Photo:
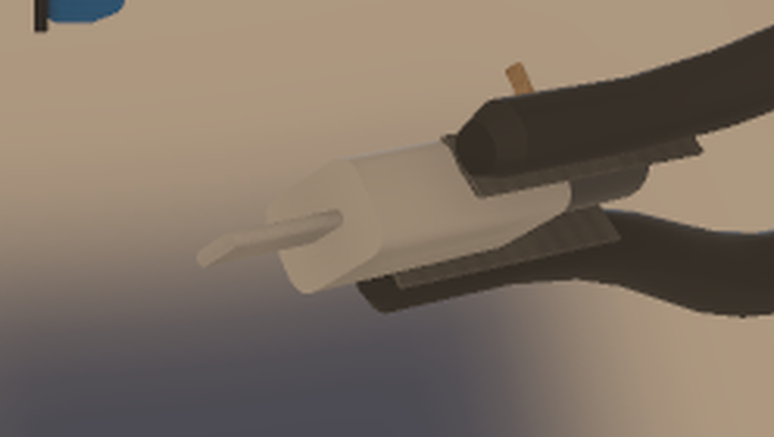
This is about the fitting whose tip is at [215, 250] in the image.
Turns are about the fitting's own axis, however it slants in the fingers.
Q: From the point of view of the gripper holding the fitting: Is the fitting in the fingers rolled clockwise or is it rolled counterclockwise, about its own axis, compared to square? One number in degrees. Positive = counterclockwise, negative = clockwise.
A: 14
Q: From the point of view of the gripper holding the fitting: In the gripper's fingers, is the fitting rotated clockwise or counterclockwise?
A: Counterclockwise
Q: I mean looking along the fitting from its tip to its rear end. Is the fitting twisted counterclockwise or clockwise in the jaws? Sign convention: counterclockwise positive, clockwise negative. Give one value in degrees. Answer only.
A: -14
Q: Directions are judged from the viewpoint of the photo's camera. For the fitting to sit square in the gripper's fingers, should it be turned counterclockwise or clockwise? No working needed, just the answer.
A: Counterclockwise
